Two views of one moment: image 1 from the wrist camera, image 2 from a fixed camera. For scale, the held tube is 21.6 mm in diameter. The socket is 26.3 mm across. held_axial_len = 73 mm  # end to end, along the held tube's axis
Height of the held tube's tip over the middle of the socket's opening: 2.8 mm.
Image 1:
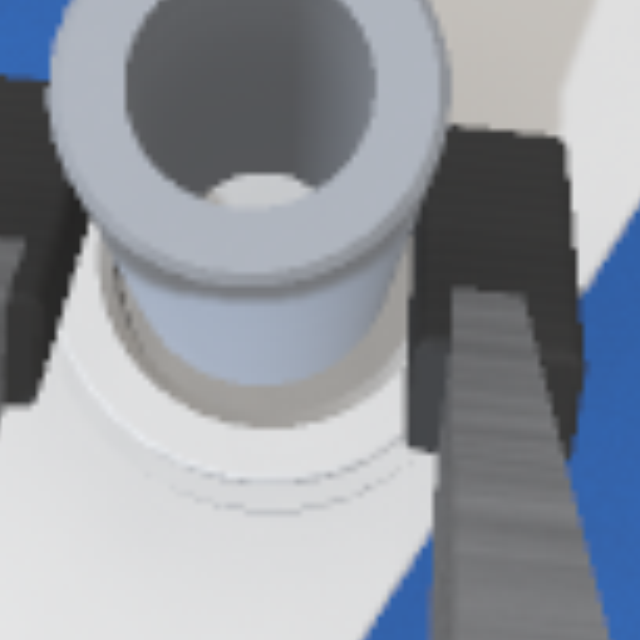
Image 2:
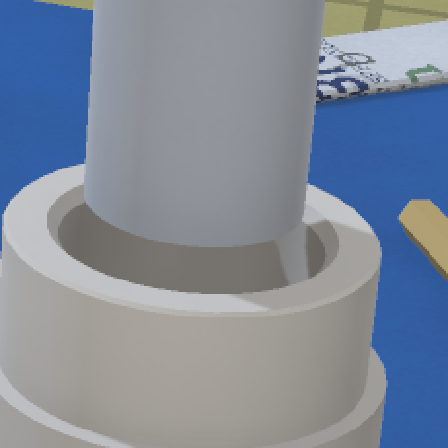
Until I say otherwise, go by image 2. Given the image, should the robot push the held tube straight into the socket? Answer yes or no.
Yes. It's lined up and straight, so push it straight in.
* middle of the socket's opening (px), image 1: (271, 253)
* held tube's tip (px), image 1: (262, 253)
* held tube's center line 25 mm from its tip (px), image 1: (259, 210)
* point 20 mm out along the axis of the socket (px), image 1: (269, 221)
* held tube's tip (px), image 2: (194, 200)
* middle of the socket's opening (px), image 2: (193, 230)
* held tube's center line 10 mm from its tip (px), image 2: (201, 103)
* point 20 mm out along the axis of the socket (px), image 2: (208, 34)
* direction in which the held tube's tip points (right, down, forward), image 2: [-0.12, 0.83, 0.55]
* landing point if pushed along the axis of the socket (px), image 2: (192, 227)
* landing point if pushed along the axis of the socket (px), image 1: (262, 257)
